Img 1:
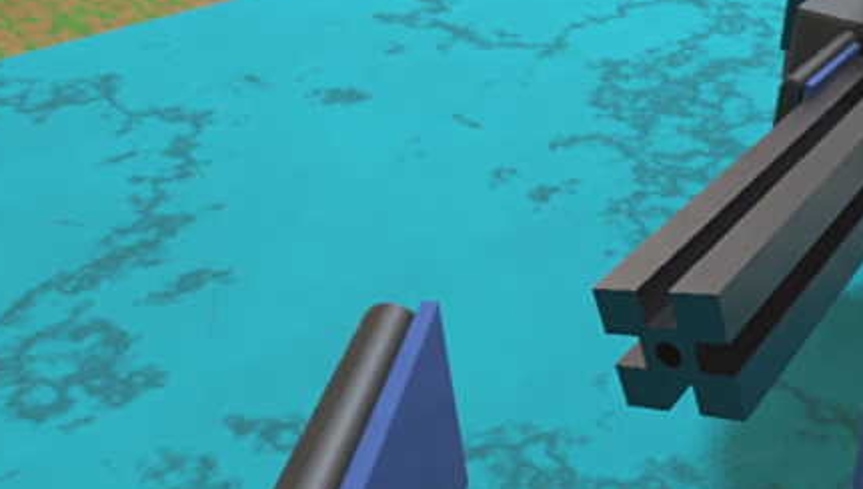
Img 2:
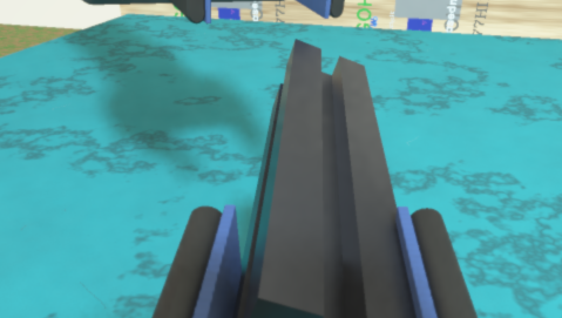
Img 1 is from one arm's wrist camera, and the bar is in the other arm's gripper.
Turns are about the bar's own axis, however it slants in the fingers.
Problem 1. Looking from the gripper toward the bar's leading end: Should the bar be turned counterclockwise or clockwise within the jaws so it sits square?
Counterclockwise

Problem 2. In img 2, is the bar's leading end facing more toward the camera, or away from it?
Away

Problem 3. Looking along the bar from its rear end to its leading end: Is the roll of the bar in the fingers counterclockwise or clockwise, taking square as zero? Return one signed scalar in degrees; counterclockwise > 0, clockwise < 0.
-20.1

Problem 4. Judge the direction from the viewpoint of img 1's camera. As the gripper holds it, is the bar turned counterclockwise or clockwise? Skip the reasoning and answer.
Counterclockwise

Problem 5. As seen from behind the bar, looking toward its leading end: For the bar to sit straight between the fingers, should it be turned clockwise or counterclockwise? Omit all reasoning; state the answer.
Counterclockwise
